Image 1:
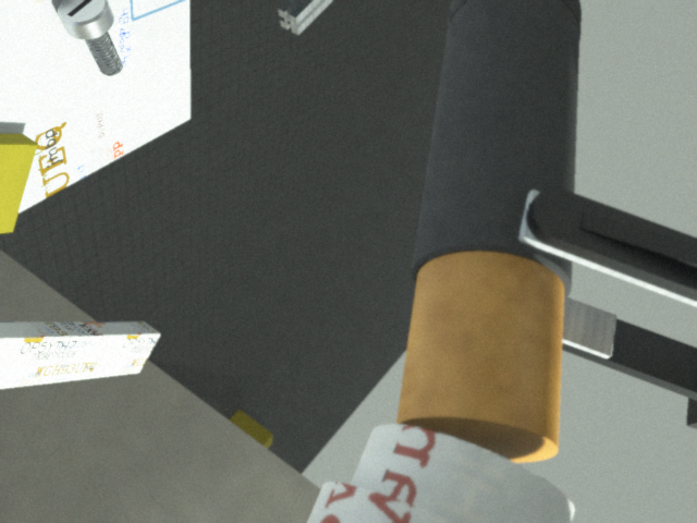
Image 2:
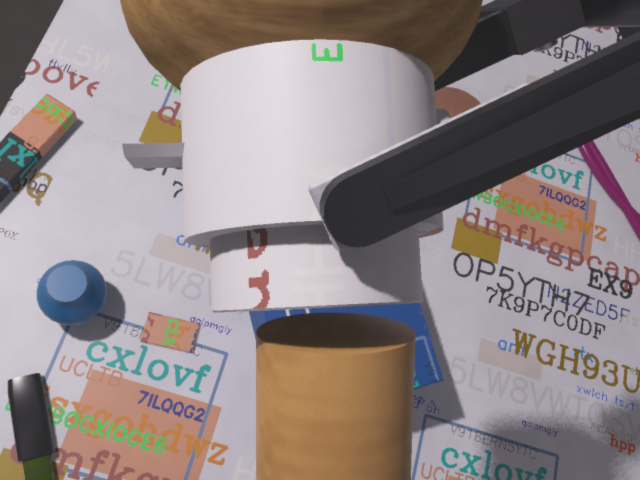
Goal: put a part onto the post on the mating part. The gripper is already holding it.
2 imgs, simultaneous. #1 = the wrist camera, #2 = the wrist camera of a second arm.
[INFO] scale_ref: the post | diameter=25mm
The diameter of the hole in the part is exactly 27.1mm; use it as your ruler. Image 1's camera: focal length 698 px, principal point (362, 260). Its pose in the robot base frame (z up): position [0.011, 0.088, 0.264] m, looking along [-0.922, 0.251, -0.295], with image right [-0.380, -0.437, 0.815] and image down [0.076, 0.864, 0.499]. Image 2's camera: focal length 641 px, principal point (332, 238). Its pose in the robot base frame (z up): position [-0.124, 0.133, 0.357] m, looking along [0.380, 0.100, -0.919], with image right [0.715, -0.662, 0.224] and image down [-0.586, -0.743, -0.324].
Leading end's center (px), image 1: (469, 469)
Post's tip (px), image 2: (335, 330)
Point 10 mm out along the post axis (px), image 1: (468, 508)
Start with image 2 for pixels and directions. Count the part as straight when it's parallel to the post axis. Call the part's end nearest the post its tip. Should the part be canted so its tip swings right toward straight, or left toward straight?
Left
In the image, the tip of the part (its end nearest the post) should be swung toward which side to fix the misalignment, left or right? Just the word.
left
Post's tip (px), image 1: (474, 441)
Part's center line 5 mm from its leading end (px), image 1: (459, 500)
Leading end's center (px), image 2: (318, 307)
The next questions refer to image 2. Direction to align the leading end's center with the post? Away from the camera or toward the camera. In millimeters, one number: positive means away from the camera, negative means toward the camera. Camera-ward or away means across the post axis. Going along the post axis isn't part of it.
+0.6
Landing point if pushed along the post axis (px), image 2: (317, 331)
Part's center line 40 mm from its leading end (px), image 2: (306, 60)
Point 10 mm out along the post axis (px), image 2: (336, 268)
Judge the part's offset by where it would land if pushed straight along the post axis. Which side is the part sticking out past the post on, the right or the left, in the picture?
left
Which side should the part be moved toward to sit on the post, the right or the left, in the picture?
right
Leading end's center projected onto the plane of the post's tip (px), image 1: (471, 445)
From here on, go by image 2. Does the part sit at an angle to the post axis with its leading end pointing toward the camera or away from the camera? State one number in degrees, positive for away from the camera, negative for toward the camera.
-13
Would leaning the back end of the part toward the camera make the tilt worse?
No
